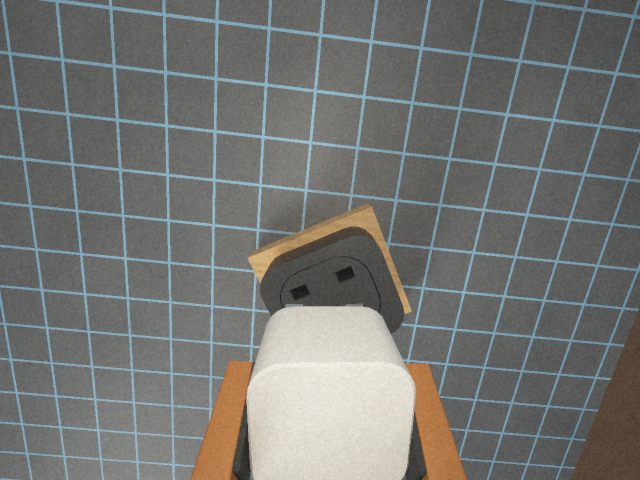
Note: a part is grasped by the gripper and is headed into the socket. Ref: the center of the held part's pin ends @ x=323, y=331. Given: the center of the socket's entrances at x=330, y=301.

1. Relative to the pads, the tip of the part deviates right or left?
left

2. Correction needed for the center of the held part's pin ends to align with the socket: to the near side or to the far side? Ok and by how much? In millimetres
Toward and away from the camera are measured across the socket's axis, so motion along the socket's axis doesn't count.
near side, 1.1 mm

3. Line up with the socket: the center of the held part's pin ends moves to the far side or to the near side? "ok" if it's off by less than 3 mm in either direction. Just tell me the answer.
ok

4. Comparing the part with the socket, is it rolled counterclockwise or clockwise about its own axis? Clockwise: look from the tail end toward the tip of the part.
clockwise

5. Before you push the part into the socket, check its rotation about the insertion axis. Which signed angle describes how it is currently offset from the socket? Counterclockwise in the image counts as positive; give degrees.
-24°
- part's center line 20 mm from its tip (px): x=326, y=363
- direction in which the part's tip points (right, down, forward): [-0.04, -0.24, 0.97]
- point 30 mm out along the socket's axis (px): x=332, y=337
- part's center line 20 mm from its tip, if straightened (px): x=324, y=364
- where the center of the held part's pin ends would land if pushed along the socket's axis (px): x=323, y=304
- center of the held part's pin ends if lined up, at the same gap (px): x=332, y=328
